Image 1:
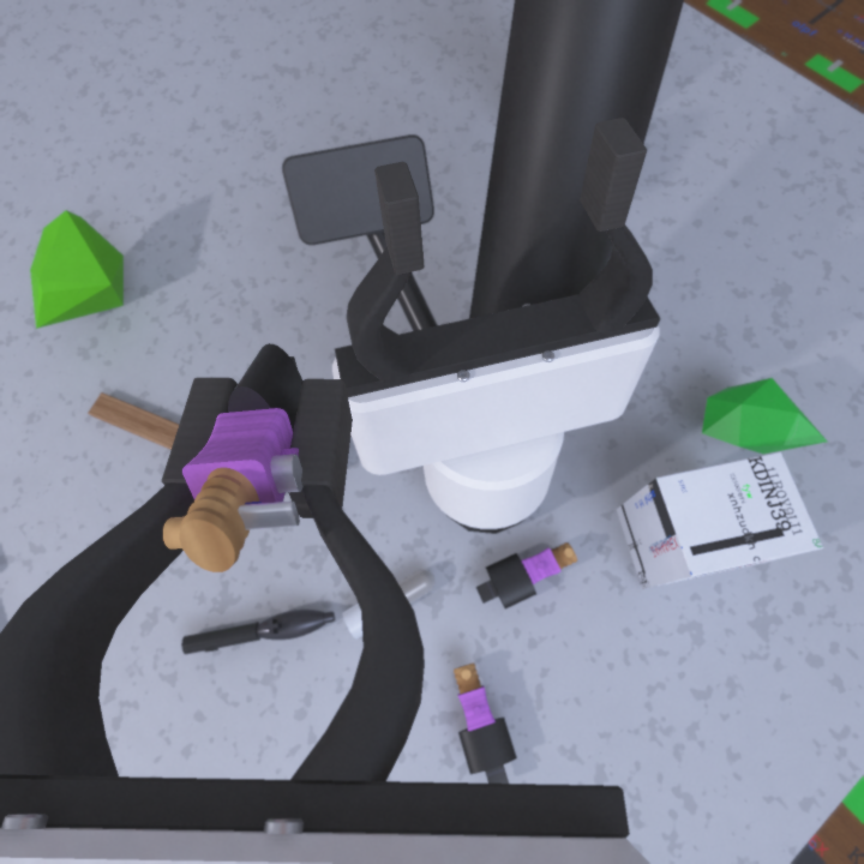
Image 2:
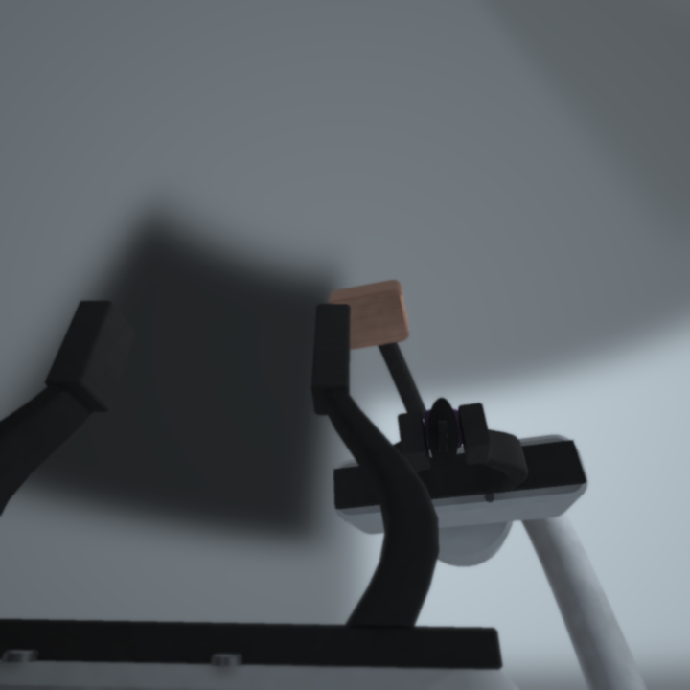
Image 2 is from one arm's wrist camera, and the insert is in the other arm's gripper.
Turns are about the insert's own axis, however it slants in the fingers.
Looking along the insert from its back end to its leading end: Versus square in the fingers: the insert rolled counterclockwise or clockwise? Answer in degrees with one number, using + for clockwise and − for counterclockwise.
-7
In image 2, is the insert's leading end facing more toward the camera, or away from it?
Toward
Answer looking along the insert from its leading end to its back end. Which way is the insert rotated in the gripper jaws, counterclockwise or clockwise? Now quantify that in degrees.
7° clockwise
